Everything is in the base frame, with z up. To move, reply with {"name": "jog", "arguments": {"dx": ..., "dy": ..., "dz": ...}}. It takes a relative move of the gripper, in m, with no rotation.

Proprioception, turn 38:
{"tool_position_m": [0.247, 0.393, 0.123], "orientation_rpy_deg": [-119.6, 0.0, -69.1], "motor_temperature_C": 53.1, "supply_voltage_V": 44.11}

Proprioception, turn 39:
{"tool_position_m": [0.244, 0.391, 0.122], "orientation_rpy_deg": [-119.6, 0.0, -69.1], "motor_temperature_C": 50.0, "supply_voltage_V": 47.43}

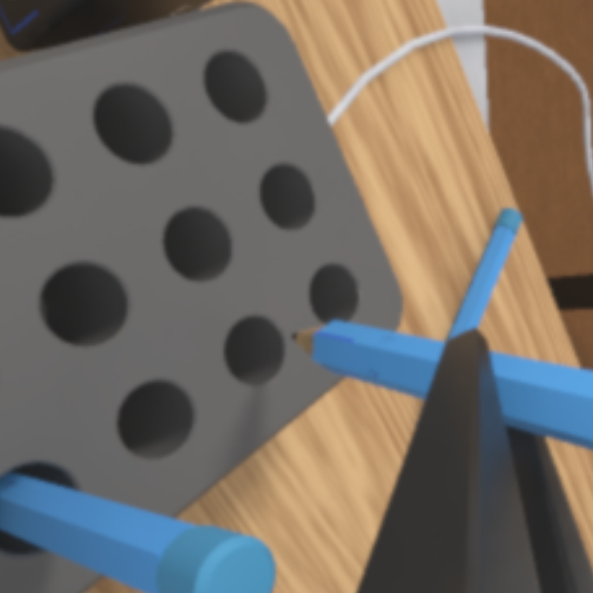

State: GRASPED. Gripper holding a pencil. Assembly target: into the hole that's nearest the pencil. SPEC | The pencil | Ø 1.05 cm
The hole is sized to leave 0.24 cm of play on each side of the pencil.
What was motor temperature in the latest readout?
50.0 C
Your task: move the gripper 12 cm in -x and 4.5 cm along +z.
{"name": "jog", "arguments": {"dx": -0.120, "dy": 0.000, "dz": 0.045}}
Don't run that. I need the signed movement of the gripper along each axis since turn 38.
[-0.003, -0.002, -0.001]
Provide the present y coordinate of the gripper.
0.391 m
